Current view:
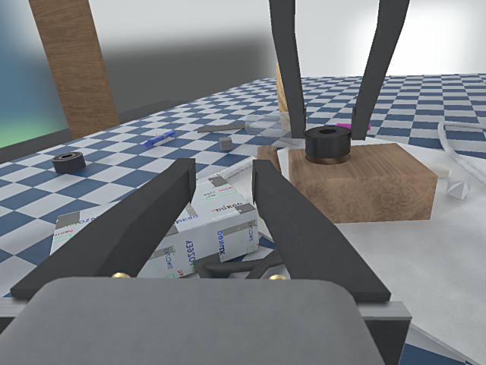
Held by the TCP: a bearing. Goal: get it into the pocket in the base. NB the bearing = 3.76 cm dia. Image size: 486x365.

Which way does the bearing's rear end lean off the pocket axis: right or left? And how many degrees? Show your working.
Leading end at [327, 150]
10 mm back along its center line: [327, 139]
If it were straight, that would be at [327, 139]
The difference has a component of 0.4 px left
At about 1.22 px/mm, that's 0.4 / 1.22 = 0.3 mm
Its rear end leans asin(0.3 / 10) = 2° that way, so its leading end points right
Final answer: 2 degrees left
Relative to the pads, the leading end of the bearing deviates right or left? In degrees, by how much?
4 degrees right
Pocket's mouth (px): [327, 156]
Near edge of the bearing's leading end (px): [327, 158]
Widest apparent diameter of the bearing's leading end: 45 px
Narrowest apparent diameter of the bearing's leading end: 14 px
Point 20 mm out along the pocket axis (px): [328, 134]
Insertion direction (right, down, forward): [0.08, 0.91, 0.42]
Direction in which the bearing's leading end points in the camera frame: [0.11, 0.91, 0.40]
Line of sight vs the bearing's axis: 71 degrees
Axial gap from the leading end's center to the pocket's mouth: 6.7 mm
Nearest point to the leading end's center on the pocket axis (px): [327, 149]
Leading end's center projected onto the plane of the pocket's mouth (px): [327, 158]
